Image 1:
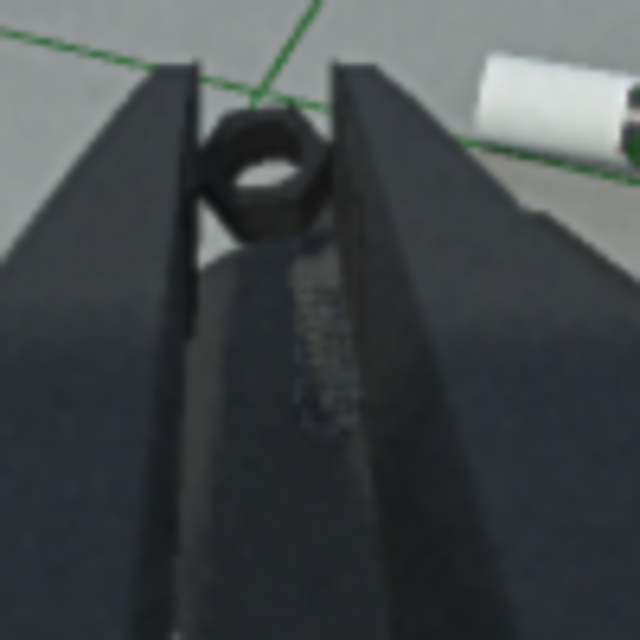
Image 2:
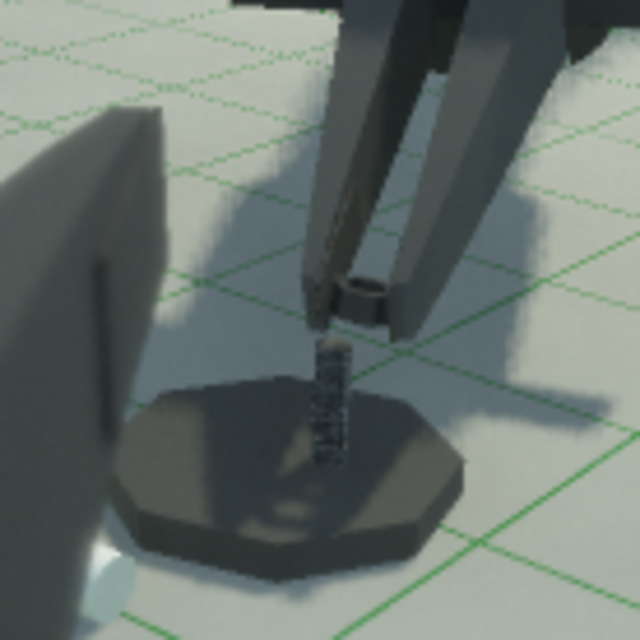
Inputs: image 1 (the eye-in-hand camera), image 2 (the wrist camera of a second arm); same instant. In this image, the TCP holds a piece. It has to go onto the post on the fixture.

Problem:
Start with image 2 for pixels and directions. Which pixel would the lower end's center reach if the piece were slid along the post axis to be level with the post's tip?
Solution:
(359, 350)
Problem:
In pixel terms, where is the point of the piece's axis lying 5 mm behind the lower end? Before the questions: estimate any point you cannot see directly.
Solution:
(367, 286)
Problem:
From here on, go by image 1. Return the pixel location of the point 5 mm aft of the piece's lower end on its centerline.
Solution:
(260, 154)
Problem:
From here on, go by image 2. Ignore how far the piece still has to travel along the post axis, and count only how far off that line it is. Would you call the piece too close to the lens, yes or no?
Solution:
Yes
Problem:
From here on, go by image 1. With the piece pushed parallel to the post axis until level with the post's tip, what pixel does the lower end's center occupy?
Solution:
(273, 245)
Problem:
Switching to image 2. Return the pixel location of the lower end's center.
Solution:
(361, 316)
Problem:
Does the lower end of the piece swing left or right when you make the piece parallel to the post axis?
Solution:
Right
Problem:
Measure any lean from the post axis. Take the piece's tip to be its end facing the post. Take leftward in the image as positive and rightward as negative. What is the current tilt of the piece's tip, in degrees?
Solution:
8°
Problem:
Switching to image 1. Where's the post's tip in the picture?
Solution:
(327, 257)
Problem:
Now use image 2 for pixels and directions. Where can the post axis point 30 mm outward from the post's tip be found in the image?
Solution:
(343, 162)
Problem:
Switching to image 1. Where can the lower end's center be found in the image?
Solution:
(270, 194)
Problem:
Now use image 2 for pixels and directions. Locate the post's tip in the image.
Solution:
(334, 343)
